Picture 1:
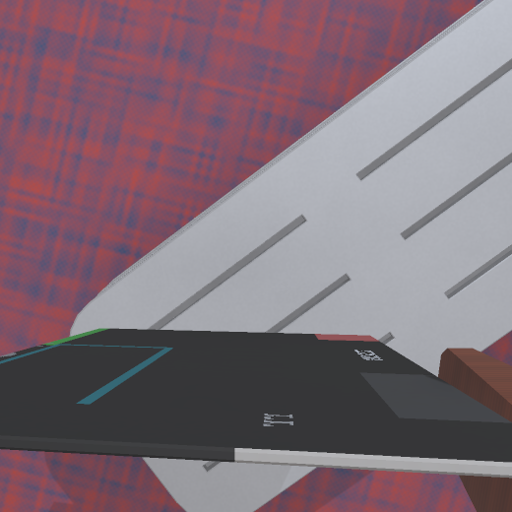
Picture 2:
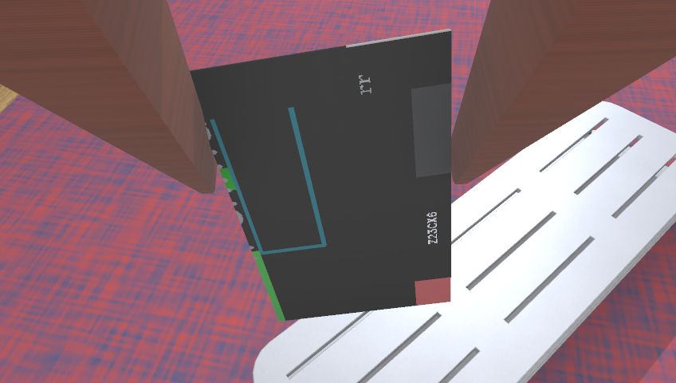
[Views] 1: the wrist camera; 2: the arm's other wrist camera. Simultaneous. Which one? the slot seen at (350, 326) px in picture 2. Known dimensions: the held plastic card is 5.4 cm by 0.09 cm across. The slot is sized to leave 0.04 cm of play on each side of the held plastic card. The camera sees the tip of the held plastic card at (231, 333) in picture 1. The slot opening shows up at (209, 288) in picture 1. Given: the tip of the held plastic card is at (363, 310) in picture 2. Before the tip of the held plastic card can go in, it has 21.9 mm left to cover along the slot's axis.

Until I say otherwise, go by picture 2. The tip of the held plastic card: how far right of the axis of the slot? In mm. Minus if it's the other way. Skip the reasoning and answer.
4.6
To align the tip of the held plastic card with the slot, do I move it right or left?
left
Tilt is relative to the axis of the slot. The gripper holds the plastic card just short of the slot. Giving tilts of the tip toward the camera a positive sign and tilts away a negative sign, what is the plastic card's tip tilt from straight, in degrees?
+8.4°
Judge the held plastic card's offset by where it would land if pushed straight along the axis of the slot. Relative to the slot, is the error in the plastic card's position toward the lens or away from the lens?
Toward the lens
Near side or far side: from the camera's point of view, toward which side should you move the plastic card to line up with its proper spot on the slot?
Far side
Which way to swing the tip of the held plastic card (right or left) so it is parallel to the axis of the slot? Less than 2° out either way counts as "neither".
left
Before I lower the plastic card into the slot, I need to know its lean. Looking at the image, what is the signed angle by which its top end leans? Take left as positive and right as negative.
6.2°
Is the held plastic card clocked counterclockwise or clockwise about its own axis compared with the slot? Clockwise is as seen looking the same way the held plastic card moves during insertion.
clockwise
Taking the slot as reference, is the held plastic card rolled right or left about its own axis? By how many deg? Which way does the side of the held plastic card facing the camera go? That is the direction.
37.2° left
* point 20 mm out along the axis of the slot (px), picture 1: (209, 304)
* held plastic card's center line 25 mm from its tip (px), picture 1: (219, 347)
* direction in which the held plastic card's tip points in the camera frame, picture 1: [0.14, 0.08, 0.99]
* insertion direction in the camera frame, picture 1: [0.04, -0.07, 1.00]
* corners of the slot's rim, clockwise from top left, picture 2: (287, 373), (402, 281), (405, 284), (290, 377)
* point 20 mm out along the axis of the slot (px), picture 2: (348, 298)
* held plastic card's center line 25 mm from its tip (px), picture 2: (353, 257)
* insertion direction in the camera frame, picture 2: [0.05, 0.66, 0.75]
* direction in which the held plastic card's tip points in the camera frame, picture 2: [0.16, 0.76, 0.63]
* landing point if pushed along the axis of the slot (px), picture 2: (363, 340)
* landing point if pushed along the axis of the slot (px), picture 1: (228, 311)
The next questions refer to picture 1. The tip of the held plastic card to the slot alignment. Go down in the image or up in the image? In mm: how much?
5.5 mm up
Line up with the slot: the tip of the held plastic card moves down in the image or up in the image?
up
